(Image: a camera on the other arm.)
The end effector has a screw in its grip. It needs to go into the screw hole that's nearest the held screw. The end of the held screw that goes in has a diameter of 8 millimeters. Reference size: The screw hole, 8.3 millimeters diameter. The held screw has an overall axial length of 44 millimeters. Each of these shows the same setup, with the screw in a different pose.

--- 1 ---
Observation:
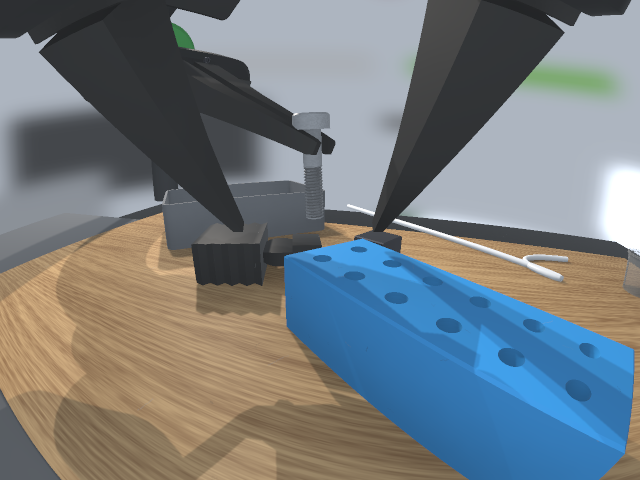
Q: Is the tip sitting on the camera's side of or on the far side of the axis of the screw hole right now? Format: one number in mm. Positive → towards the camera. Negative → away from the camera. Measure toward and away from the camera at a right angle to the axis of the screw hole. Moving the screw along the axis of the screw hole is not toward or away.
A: -2.5

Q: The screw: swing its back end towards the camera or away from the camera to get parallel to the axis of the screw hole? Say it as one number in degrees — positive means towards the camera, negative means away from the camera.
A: -4

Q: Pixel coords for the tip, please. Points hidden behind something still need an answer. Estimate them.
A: x=314, y=216

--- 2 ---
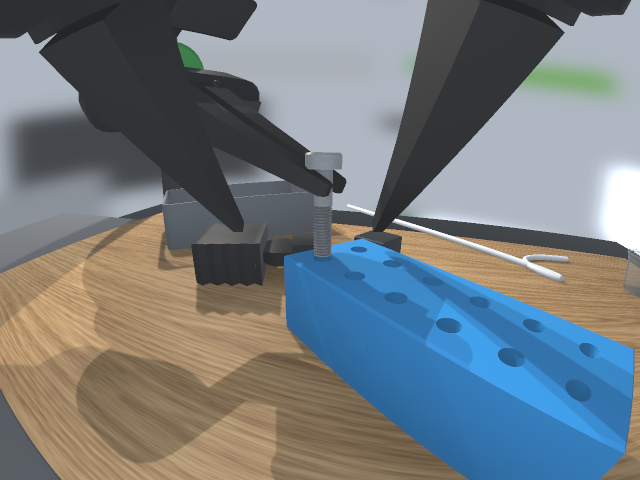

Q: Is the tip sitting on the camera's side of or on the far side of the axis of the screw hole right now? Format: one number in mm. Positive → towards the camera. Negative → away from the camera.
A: +0.1

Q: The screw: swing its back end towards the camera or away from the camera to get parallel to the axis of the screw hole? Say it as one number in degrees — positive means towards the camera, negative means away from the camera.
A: 0

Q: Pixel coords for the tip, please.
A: x=322, y=254

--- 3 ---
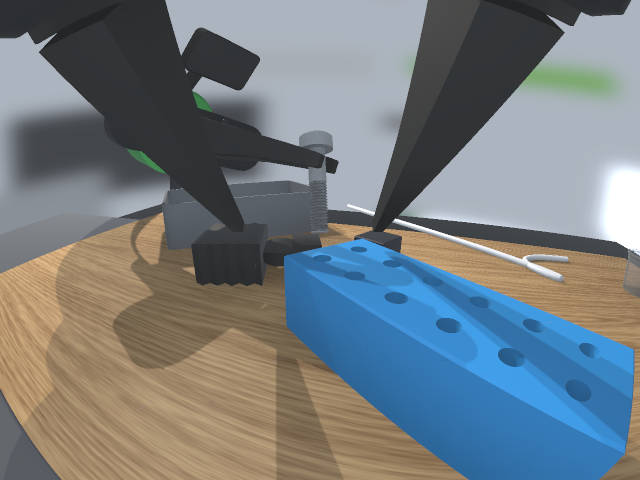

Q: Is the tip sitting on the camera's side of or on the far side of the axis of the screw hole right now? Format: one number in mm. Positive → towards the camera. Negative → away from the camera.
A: +0.3

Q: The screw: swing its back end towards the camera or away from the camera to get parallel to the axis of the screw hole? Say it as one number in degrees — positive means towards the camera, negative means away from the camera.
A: +21

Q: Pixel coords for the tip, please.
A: x=319, y=232

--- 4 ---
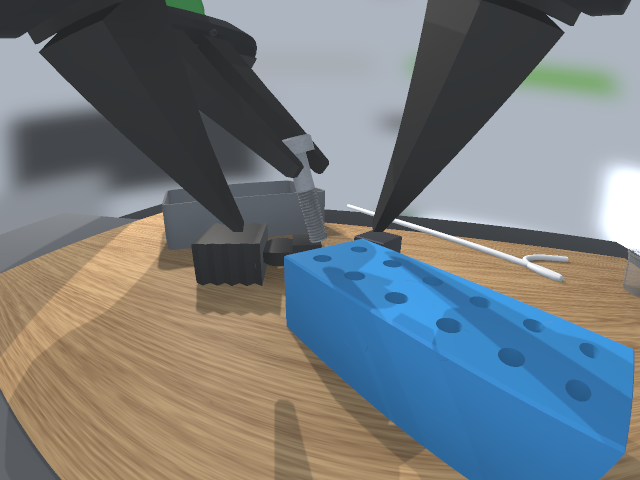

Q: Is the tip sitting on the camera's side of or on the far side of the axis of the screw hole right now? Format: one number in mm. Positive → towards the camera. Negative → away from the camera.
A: +1.0

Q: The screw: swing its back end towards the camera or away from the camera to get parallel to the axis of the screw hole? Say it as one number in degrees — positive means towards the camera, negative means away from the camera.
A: -1

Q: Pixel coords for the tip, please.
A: x=319, y=239

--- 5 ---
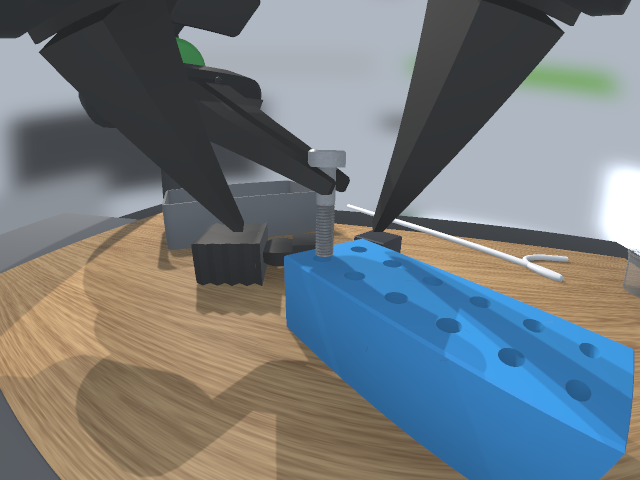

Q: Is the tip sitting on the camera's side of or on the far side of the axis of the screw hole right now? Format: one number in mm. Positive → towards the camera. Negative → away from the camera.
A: +2.5

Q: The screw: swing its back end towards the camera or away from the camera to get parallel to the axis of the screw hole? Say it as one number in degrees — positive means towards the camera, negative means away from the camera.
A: 0

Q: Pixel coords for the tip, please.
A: x=324, y=254

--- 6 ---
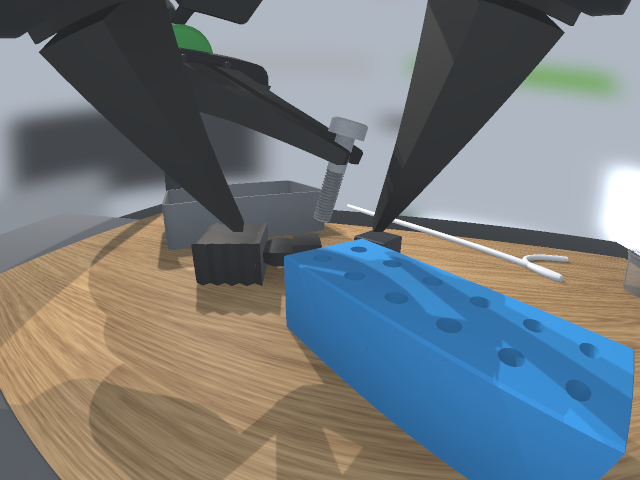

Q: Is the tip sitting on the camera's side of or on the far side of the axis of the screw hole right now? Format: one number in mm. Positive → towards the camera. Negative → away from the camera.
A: -3.7

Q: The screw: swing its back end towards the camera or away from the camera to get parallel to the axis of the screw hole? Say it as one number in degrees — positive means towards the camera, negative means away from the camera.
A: -5

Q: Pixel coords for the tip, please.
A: x=321, y=218
